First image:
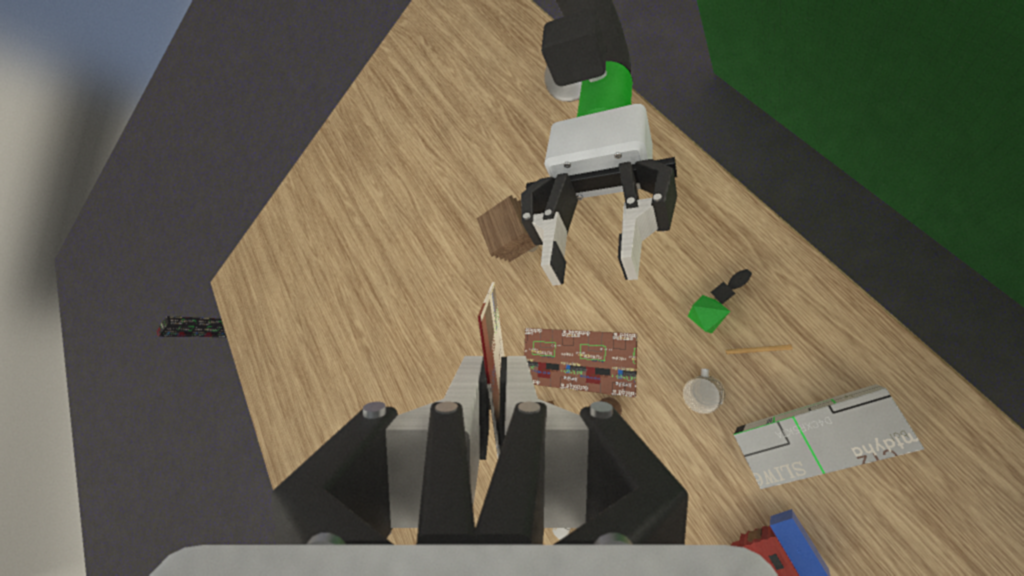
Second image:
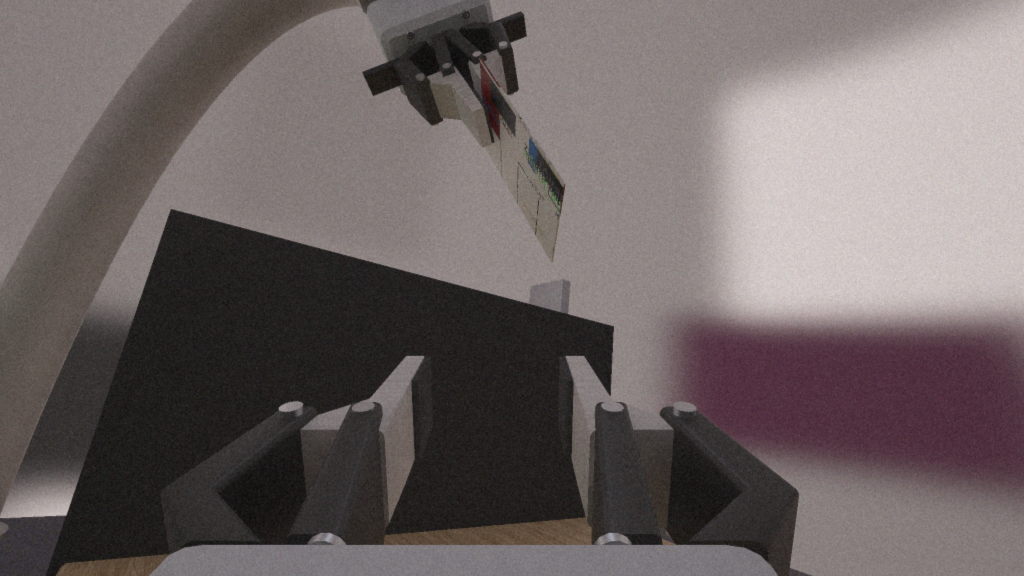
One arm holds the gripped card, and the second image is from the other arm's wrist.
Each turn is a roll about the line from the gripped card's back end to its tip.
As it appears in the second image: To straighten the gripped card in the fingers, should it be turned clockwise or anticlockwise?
anticlockwise
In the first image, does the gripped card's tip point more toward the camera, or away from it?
away
